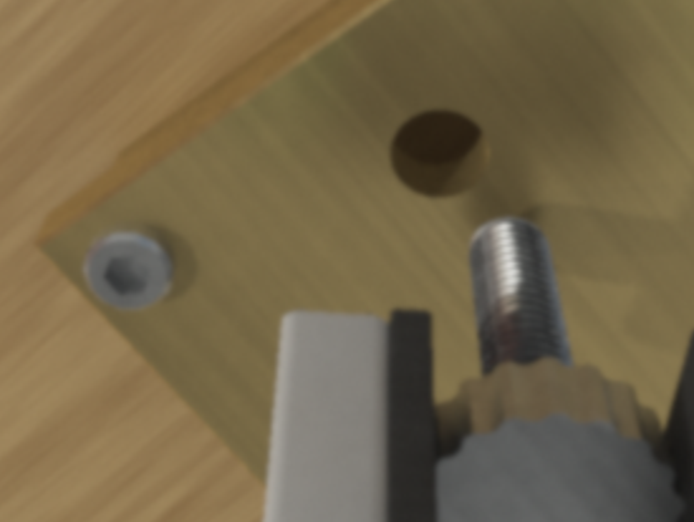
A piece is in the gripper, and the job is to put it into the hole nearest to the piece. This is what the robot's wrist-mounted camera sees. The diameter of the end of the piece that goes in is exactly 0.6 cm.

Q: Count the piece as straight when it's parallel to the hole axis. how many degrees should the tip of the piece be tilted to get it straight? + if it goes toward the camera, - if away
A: -2°

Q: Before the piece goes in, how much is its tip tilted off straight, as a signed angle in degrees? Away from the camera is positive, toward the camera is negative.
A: -2°

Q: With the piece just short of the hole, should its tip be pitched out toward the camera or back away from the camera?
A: Back away from the camera

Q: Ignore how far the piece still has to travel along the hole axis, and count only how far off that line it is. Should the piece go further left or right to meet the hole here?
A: left

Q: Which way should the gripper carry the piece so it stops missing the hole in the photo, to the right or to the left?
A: It should carry it to the left.

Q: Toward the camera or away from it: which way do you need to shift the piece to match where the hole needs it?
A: Toward

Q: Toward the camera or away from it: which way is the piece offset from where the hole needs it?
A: Away
